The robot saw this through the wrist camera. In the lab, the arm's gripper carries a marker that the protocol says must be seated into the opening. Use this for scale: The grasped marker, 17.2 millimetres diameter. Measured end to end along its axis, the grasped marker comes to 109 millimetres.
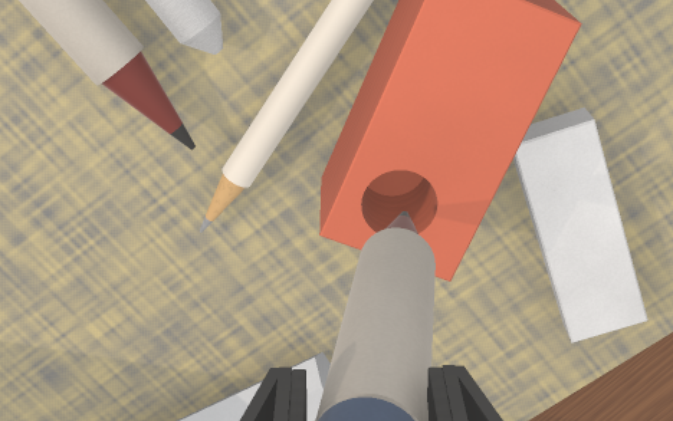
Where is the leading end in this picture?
(404, 214)

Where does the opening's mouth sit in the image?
(399, 204)

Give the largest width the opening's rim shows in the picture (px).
76 px

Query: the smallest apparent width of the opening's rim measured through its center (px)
68 px

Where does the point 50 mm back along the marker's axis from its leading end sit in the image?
(391, 299)

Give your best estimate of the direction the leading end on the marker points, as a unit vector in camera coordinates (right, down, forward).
[0.12, -0.18, 0.98]

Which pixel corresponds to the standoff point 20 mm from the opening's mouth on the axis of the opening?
(405, 242)

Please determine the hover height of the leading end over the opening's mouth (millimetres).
3.1 mm

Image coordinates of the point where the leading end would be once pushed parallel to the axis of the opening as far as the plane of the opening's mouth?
(403, 208)

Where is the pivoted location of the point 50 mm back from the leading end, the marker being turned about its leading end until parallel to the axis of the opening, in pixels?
(425, 328)

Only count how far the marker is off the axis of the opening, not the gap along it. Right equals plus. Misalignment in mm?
1.0 mm

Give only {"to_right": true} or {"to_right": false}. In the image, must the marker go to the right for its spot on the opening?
{"to_right": false}

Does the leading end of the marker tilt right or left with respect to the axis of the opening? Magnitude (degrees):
Right, 7 deg

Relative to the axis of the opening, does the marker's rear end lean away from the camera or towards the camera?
Towards

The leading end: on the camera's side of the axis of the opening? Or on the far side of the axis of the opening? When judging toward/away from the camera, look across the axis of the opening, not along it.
Far side

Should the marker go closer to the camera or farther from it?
Closer
